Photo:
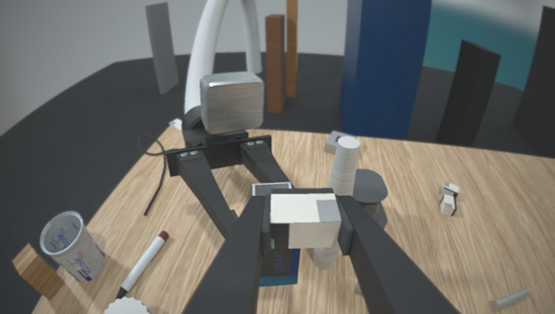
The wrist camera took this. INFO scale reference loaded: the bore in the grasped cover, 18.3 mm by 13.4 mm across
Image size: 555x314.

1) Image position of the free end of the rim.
(272, 191)
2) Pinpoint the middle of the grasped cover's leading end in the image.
(302, 230)
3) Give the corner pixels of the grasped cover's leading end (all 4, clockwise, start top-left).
(271, 214), (328, 213), (335, 247), (271, 249)
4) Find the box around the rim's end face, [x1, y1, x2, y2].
[252, 182, 294, 201]
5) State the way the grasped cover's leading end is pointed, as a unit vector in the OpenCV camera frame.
[0.00, 0.86, 0.51]
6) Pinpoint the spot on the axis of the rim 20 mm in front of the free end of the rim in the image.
(271, 151)
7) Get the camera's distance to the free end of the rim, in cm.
11.2 cm
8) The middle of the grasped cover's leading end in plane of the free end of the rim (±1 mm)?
Yes
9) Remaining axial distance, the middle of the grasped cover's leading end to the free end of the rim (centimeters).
0.0 cm
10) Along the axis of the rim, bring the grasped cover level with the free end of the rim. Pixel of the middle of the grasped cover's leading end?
(301, 230)
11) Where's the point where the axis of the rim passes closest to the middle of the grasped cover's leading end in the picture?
(272, 191)
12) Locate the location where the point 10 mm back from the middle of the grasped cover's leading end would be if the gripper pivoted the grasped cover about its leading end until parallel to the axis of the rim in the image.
(303, 210)
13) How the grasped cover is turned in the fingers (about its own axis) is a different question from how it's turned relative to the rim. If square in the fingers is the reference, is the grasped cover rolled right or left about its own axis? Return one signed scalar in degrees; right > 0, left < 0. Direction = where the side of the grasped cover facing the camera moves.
1
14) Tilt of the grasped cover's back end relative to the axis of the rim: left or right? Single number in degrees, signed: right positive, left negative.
0
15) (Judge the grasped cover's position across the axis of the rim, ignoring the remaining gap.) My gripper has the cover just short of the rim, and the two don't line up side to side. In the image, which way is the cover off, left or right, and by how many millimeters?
Right, 12 mm
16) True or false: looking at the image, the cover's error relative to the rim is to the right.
True
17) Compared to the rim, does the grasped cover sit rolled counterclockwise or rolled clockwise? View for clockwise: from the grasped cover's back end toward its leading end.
Clockwise
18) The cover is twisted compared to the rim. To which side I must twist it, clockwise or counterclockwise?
Counterclockwise
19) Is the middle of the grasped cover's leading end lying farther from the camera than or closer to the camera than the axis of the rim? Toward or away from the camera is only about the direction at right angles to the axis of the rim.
Closer
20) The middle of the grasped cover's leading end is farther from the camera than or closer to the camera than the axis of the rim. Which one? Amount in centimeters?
Closer, 2.3 cm
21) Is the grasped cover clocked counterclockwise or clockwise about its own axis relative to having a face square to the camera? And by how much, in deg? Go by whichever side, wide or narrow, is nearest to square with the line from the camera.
Counterclockwise, 8°
